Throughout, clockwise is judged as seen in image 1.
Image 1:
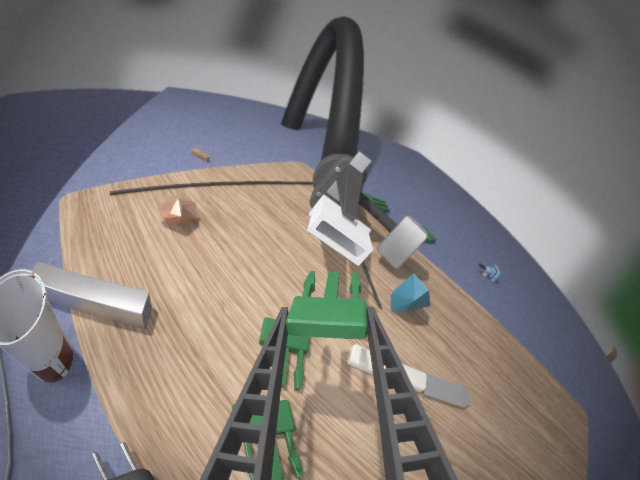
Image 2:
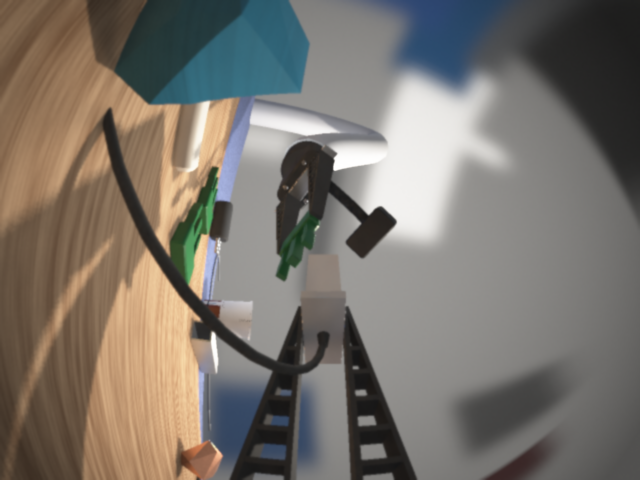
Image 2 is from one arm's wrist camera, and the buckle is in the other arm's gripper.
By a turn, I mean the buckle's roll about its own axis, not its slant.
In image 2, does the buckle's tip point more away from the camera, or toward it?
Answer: toward
